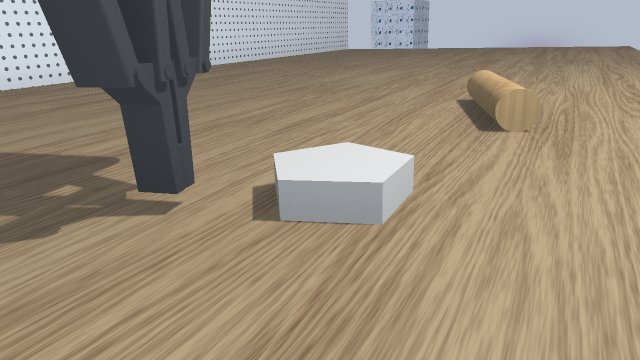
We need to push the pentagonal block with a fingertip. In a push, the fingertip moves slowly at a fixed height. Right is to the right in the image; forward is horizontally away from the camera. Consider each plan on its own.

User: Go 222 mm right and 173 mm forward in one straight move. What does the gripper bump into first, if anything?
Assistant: The pentagonal block

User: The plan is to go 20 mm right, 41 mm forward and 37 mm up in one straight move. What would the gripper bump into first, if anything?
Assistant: Nothing

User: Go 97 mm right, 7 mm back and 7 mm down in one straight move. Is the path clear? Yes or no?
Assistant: No

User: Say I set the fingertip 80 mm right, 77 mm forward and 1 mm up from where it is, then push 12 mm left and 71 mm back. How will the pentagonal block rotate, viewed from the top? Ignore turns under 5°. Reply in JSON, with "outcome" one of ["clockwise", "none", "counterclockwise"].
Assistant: {"outcome": "none"}

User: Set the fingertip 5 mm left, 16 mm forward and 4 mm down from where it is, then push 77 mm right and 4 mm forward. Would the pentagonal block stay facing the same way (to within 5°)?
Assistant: No

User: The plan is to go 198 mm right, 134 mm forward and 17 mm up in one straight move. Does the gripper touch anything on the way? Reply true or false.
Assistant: true

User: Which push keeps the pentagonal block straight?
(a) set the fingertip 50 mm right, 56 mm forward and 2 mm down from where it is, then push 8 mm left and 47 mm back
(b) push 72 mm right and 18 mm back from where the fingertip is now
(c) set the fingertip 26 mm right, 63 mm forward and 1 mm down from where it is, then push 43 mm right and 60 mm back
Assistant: (c)

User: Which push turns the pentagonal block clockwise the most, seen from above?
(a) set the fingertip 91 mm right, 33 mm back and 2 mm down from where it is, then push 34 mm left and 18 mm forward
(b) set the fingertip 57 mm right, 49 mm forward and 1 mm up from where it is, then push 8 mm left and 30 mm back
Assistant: (a)

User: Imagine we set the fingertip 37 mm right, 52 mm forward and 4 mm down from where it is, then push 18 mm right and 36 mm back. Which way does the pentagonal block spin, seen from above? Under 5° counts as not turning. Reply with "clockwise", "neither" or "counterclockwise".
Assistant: counterclockwise

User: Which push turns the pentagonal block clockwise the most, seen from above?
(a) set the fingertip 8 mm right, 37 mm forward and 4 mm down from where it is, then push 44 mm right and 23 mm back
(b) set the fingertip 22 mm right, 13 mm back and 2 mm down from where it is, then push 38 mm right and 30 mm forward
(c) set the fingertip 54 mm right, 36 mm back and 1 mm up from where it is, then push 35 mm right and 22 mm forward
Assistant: (b)

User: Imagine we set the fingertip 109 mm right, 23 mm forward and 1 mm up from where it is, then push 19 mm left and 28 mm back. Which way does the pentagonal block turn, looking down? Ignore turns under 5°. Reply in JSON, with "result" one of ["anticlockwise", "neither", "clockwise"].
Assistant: {"result": "clockwise"}

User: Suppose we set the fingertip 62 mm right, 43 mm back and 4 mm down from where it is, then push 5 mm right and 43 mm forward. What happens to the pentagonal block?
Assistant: It slides along with almost no turn.

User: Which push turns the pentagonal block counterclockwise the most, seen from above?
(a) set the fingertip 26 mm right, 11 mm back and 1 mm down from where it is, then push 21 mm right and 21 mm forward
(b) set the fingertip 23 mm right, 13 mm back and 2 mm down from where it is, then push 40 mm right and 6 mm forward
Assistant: (b)

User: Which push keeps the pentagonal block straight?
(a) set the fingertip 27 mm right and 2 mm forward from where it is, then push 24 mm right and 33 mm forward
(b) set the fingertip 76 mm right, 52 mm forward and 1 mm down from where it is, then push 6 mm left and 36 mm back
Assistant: (b)
